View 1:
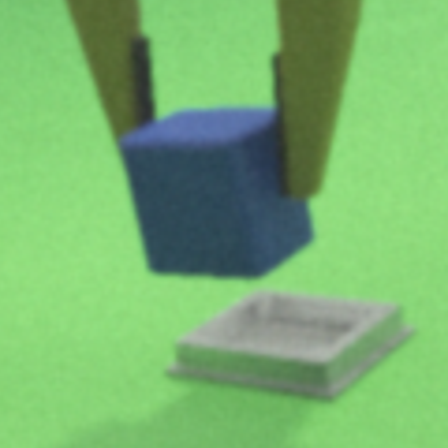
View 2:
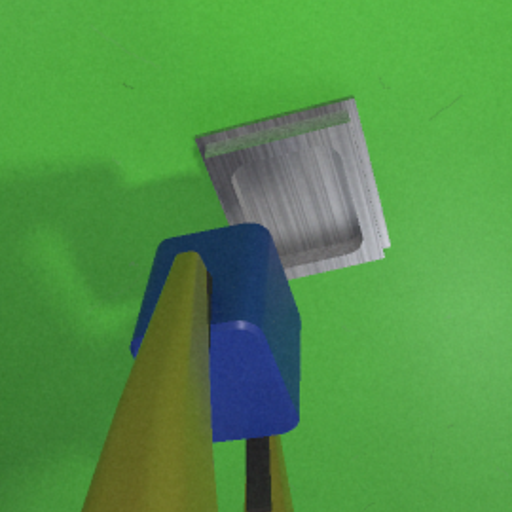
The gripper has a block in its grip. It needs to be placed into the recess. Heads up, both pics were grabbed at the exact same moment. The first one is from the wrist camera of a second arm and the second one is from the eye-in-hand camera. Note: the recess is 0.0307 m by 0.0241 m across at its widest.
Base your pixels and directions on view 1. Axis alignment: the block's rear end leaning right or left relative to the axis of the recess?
Left

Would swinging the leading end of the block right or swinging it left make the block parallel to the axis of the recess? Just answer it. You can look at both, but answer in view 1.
Left

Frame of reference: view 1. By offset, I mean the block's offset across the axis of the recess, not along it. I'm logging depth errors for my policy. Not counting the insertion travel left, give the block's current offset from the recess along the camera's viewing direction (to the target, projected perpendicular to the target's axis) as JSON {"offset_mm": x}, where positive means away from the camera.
{"offset_mm": -11.6}

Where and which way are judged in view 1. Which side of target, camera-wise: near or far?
Near.

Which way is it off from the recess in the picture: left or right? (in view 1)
Left

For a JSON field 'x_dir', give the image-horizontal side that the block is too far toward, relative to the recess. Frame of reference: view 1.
left

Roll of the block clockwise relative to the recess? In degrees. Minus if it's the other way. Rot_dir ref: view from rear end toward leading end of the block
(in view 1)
0

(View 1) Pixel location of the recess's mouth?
x=288, y=322

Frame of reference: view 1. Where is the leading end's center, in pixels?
x=232, y=257

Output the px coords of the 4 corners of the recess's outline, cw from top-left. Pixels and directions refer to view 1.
x=197, y=337, x=261, y=295, x=378, y=308, x=319, y=353

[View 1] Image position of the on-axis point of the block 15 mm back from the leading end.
x=217, y=187

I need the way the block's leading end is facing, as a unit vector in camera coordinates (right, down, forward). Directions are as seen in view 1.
[0.18, 0.95, 0.27]

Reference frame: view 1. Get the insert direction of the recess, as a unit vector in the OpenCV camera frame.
[0.12, 0.96, 0.26]

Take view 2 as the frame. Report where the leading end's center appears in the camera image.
x=231, y=285

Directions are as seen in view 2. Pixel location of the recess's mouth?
x=299, y=211

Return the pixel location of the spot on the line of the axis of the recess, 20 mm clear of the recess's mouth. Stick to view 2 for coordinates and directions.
x=304, y=271

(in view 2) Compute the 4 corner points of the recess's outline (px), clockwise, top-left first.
x=226, y=168, x=336, y=141, x=366, y=250, x=266, y=272

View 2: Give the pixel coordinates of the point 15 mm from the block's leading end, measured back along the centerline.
x=224, y=337

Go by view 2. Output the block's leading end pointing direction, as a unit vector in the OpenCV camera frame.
[0.05, -0.49, 0.87]

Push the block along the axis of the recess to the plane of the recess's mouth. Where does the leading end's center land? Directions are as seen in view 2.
x=234, y=224

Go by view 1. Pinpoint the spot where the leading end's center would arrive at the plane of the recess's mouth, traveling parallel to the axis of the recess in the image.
x=246, y=350

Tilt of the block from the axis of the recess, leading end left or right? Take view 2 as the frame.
Right

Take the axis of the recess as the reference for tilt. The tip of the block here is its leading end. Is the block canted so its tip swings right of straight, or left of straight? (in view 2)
Right

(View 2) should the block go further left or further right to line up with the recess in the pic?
further right

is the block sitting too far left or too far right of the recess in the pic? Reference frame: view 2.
too far left
